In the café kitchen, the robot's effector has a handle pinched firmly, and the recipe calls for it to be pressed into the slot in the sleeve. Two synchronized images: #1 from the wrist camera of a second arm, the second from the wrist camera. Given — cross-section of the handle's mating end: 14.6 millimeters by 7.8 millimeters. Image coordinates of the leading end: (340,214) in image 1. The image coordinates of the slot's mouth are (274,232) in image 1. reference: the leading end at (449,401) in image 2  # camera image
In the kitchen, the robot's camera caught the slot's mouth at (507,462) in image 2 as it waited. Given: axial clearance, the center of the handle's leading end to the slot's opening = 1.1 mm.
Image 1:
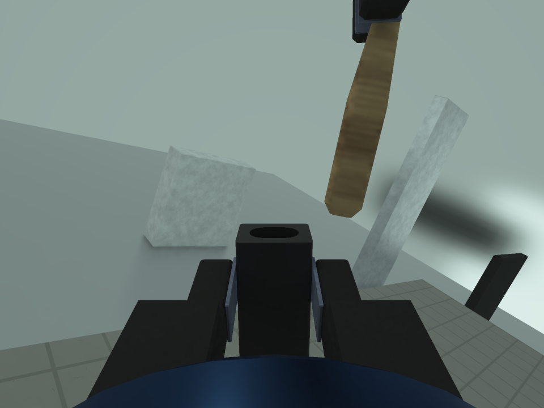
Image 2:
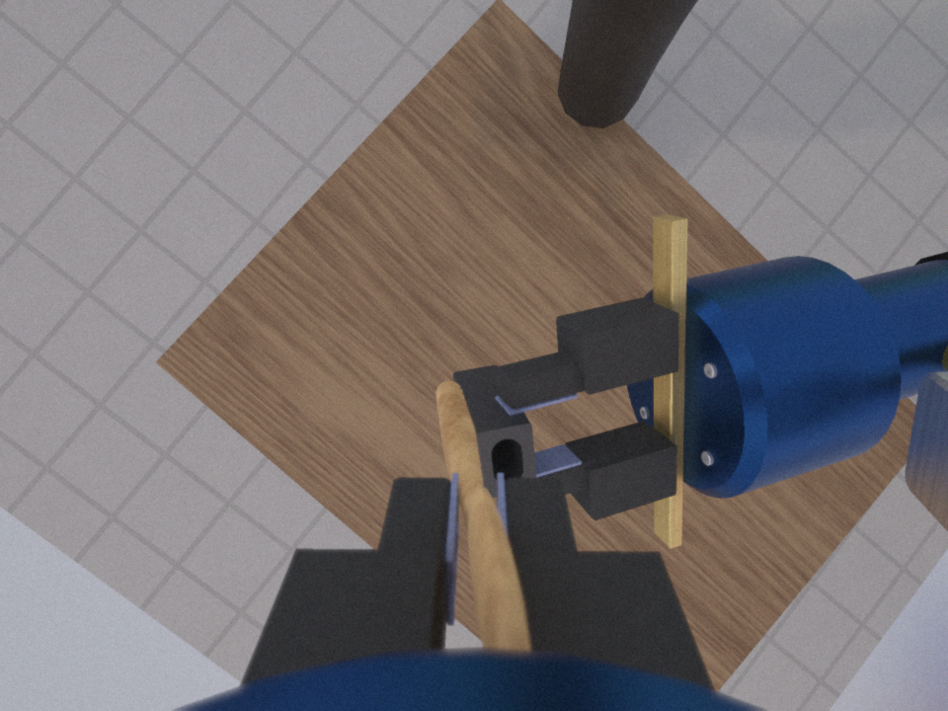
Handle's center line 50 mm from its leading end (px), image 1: (372,80)
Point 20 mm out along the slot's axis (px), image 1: (274,175)
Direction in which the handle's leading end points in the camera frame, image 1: [-0.18, 0.96, 0.23]
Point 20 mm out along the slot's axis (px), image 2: (523,497)
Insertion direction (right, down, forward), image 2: [-0.18, -0.35, 0.92]
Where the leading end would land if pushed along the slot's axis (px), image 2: (449,399)
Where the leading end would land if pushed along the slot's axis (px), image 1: (340,217)
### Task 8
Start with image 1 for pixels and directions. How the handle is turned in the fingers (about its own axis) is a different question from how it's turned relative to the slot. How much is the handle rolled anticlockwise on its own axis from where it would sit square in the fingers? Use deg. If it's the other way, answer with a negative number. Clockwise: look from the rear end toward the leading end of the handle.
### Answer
6
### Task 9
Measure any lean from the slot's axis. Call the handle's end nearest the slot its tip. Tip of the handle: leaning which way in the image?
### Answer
Left
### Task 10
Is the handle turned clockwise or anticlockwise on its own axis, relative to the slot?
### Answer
Clockwise
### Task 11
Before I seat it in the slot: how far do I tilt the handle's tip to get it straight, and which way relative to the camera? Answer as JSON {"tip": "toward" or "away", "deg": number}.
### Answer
{"tip": "away", "deg": 4}
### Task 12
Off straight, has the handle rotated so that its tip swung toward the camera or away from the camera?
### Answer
Toward the camera
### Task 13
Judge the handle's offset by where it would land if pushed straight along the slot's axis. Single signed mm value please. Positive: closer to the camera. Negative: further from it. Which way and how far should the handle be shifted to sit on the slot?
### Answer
18.5
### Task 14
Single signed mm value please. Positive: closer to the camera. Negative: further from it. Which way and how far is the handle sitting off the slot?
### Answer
-18.5
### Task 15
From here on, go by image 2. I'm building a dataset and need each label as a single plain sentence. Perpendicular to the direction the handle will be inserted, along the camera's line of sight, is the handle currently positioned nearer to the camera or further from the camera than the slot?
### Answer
It is positioned nearer to the camera.
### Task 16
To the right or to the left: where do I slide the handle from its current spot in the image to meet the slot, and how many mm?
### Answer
To the right, 9.9 mm
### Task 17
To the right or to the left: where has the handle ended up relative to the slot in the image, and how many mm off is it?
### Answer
To the left, 9.9 mm
